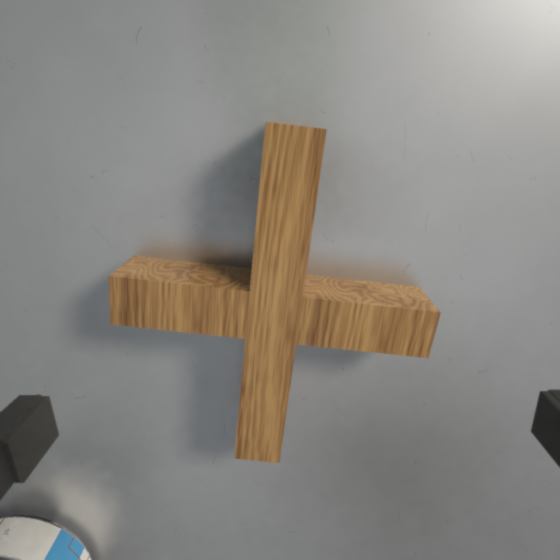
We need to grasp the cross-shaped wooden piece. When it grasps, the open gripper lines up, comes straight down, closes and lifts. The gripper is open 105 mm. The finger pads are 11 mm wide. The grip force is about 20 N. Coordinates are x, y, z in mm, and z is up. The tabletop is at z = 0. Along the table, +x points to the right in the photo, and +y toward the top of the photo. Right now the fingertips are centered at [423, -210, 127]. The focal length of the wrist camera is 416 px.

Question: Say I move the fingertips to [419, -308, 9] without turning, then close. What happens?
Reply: It's held firmly, and lifts cleanly.

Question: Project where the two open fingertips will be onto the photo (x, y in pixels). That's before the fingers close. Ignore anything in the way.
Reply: [188, 422] and [374, 420]

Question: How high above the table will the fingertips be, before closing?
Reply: 9 mm

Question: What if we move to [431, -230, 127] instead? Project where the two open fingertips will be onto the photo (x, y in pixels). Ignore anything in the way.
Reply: [104, 484] and [550, 482]

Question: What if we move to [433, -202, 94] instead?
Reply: [142, 317] and [512, 312]
